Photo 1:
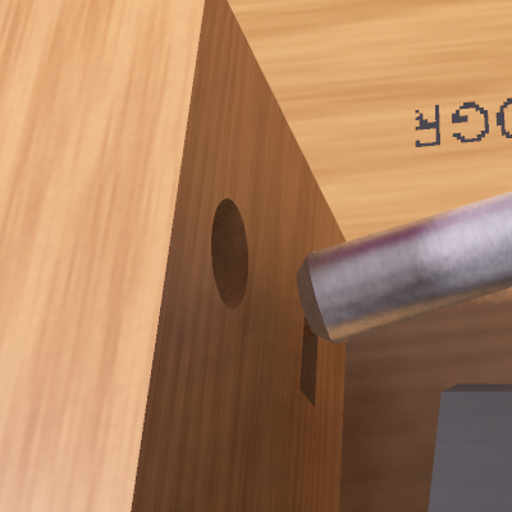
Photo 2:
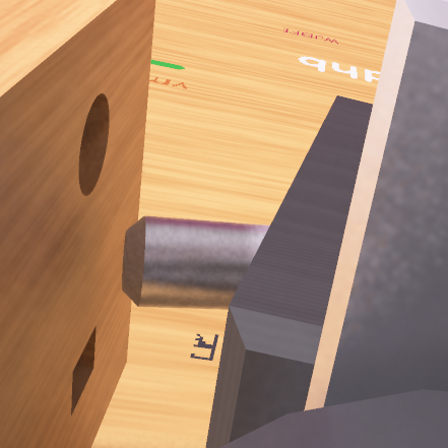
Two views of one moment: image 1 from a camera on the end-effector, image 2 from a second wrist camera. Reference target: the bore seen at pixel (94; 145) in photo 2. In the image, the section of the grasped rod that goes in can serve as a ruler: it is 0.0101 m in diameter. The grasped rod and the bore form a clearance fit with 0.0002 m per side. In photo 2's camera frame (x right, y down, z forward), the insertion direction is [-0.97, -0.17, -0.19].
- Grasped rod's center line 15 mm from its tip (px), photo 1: (443,260)
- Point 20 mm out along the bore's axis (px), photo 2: (292,182)
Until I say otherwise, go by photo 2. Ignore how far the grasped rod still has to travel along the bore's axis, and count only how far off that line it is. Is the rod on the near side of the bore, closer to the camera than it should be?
No
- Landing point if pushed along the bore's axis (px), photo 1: (271,307)
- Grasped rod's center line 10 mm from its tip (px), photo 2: (217,265)
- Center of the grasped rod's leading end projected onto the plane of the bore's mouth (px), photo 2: (89,254)
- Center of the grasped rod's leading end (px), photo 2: (124,260)
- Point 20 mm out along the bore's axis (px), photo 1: (443,233)
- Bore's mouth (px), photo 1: (230,253)
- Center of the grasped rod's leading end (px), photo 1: (305,303)
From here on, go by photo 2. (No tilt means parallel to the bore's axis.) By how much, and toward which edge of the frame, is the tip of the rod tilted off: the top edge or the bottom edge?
6° toward the bottom edge
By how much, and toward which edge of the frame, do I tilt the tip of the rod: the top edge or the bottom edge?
6° toward the top edge
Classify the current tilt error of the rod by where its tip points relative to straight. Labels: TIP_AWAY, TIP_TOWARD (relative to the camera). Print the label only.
TIP_TOWARD
